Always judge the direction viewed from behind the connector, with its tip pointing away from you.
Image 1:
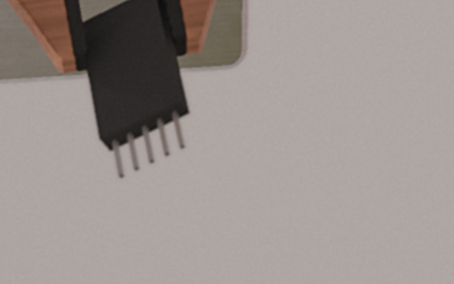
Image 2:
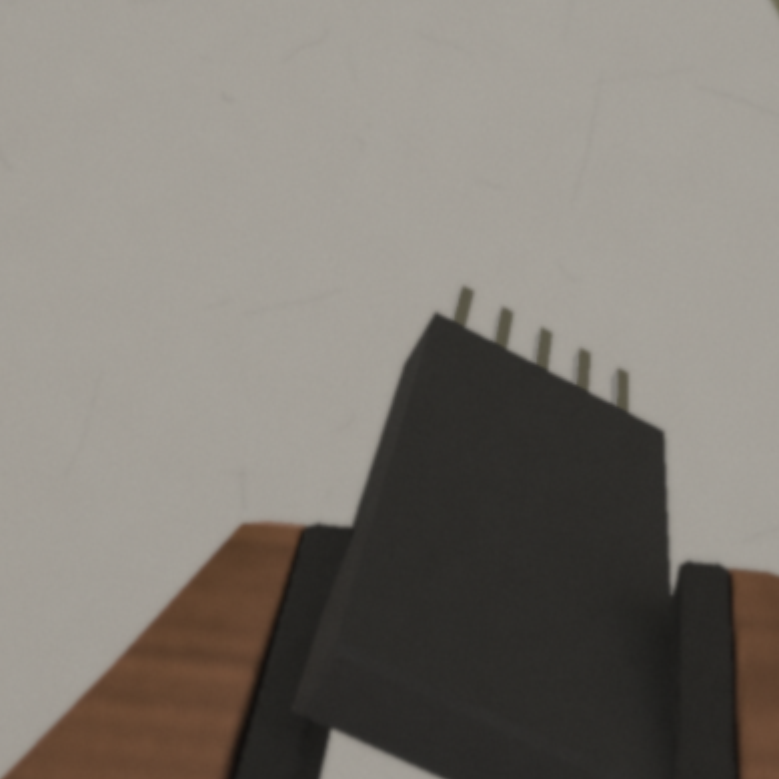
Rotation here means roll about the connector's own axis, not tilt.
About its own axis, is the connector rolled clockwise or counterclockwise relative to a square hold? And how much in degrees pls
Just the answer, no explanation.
Clockwise, 24°

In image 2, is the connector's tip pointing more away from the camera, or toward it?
Away

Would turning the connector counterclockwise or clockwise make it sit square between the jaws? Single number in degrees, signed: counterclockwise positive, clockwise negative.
24
